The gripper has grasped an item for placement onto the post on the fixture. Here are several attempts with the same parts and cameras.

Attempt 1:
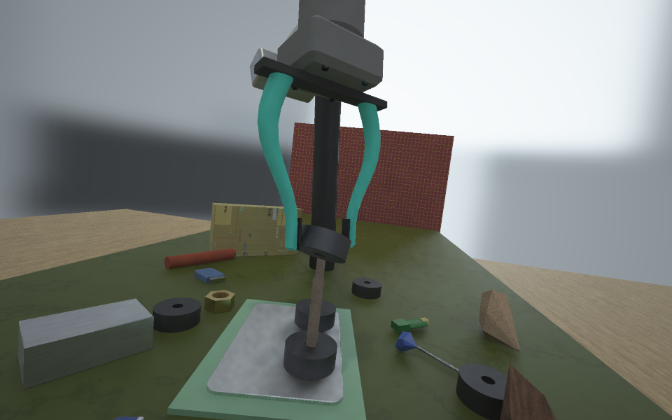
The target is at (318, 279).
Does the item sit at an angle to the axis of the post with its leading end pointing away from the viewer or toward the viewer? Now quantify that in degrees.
Toward, 23 degrees

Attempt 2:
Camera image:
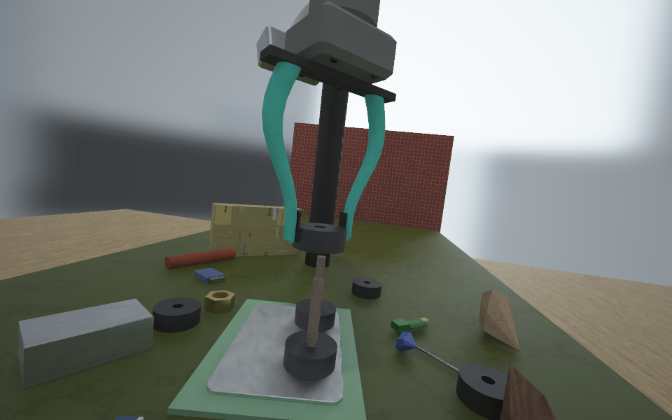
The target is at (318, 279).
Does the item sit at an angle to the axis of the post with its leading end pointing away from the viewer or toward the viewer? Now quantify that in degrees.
0 degrees

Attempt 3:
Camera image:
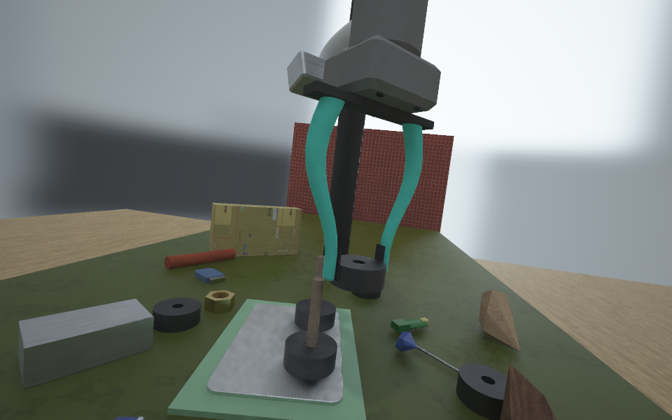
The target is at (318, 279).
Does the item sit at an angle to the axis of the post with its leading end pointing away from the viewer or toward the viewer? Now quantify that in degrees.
0 degrees

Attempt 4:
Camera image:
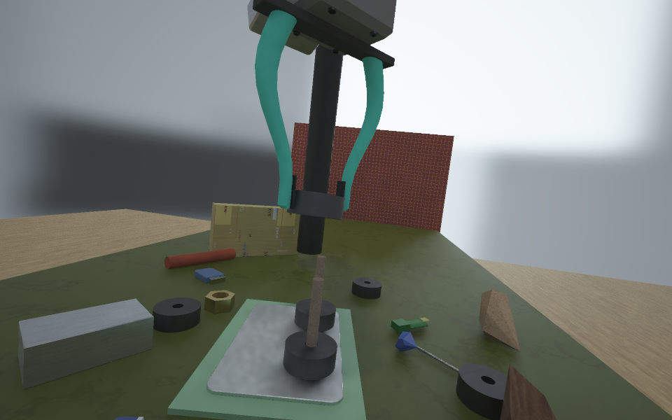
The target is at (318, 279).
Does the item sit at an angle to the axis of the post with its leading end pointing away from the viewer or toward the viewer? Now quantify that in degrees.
Toward, 7 degrees

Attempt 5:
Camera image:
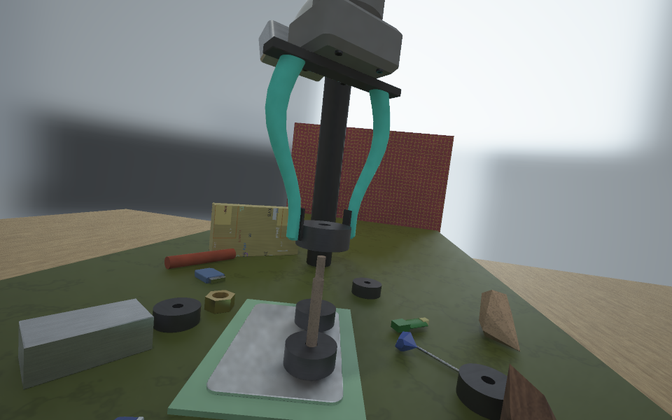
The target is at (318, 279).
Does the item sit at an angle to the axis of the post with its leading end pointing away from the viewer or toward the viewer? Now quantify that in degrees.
0 degrees

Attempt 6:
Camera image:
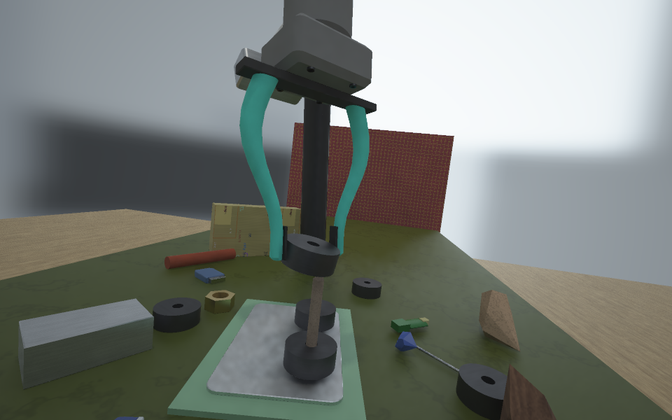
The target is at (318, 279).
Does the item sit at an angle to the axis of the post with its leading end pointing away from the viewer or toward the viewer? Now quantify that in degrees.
Away, 3 degrees

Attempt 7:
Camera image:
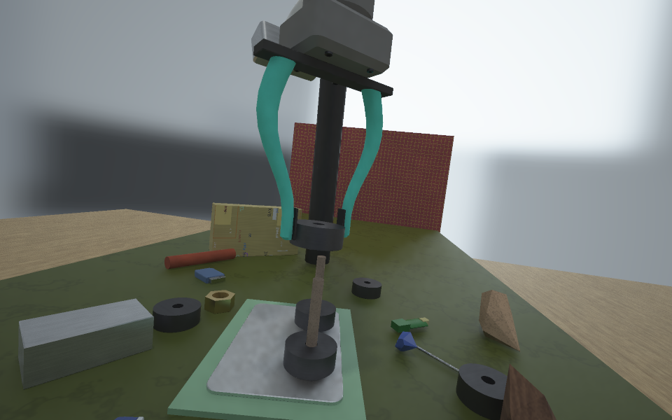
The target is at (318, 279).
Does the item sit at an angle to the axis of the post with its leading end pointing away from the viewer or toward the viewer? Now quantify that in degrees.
Toward, 1 degree

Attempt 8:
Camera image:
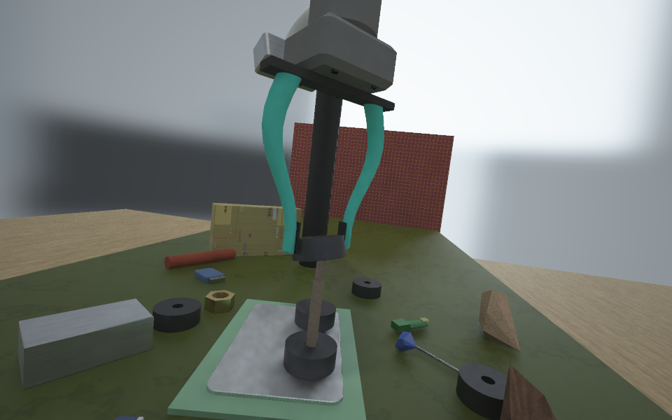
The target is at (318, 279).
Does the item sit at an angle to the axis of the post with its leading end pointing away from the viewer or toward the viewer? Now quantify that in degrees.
Toward, 8 degrees
